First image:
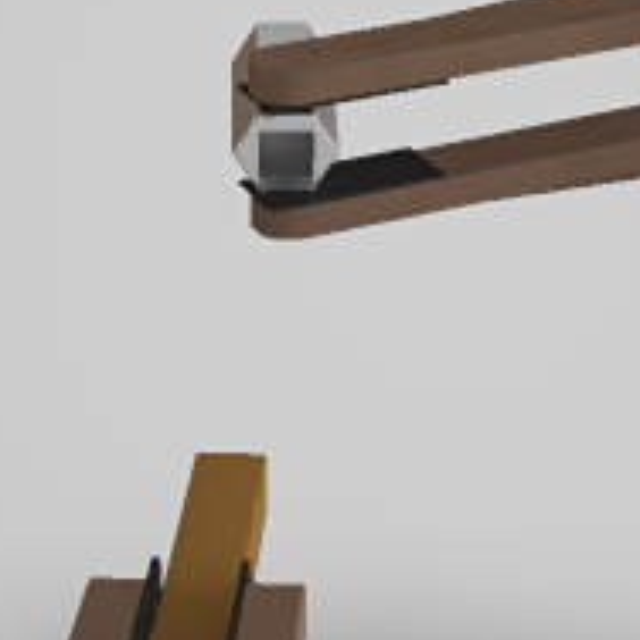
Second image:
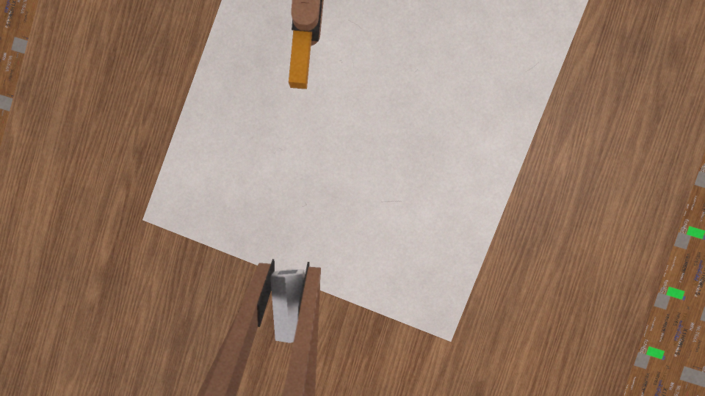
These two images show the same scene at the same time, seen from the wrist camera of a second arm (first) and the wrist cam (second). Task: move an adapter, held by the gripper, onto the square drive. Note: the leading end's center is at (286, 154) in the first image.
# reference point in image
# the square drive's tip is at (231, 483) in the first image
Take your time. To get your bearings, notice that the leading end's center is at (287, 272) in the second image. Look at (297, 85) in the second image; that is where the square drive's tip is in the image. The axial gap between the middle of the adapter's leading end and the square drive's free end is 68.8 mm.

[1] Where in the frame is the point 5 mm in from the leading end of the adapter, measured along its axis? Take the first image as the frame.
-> (285, 133)

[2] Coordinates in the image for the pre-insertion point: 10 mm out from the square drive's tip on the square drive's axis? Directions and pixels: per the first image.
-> (244, 424)

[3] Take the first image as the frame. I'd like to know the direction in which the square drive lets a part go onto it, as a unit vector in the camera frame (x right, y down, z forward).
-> [-0.01, 0.43, -0.90]

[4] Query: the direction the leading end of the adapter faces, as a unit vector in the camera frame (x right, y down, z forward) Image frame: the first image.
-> [0.10, 0.56, -0.82]

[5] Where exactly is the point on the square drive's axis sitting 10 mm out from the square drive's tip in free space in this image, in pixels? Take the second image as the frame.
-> (295, 111)

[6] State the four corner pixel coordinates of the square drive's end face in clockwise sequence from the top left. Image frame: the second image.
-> (288, 81), (305, 83), (307, 89), (290, 87)

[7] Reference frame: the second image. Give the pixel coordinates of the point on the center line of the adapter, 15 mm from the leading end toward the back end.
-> (290, 313)

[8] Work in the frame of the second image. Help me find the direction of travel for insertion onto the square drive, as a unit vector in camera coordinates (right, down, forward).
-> [0.08, -0.99, 0.09]

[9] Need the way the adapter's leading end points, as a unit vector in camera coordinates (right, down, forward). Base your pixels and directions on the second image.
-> [-0.07, -1.00, -0.03]

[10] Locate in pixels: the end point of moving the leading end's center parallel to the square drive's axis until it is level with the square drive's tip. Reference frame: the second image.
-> (304, 87)

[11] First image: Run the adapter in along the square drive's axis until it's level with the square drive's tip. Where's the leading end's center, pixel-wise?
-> (214, 460)

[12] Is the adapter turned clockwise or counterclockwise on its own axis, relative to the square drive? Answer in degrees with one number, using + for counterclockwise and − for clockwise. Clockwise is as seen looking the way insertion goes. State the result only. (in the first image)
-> 0

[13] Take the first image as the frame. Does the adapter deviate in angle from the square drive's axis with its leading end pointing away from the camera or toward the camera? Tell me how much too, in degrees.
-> 7° away

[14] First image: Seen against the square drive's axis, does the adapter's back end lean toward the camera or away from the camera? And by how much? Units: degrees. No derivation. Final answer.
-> 7° toward

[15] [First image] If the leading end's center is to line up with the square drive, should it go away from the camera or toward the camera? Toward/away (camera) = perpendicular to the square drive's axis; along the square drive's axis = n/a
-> away

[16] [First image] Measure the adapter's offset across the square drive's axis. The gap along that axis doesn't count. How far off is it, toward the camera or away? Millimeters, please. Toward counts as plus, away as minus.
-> +2 mm

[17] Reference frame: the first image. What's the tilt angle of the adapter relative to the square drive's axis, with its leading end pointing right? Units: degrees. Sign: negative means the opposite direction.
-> 8

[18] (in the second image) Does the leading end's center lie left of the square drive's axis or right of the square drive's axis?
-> right

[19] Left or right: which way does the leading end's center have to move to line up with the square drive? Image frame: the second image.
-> left

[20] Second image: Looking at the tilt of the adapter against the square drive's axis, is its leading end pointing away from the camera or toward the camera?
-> toward

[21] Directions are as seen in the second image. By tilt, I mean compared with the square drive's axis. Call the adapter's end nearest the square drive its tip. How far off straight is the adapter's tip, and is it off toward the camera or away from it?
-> 5°, toward the camera
